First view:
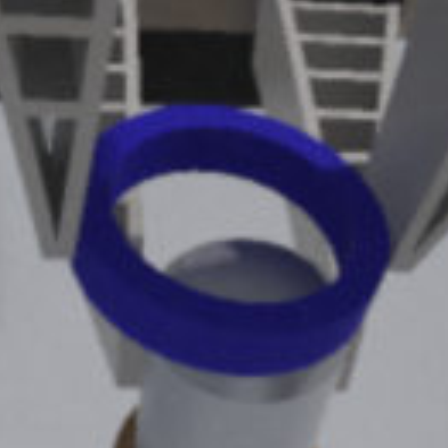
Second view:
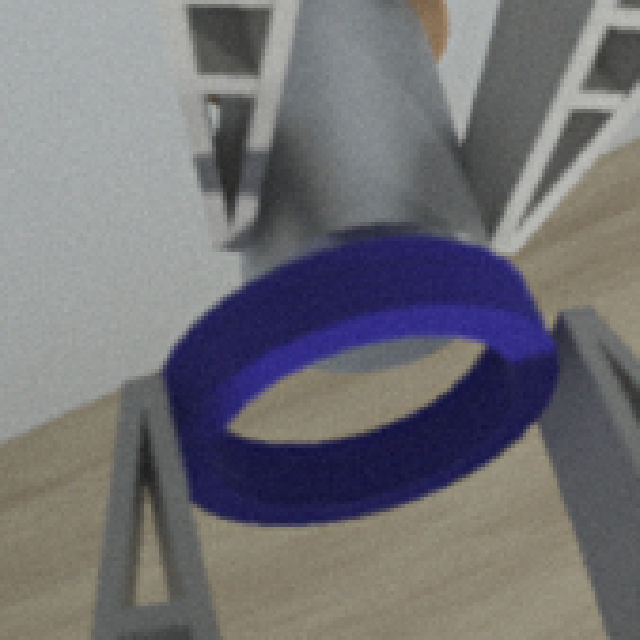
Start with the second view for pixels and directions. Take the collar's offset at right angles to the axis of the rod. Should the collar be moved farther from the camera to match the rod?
Yes
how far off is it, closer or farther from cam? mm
closer, 3.2 mm
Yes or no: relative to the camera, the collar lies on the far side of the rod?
No
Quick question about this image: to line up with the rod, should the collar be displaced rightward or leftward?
It should be displaced rightward.
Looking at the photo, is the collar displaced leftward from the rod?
Yes
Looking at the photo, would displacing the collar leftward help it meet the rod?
No
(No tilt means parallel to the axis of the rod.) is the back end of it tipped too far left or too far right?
right
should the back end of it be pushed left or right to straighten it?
left
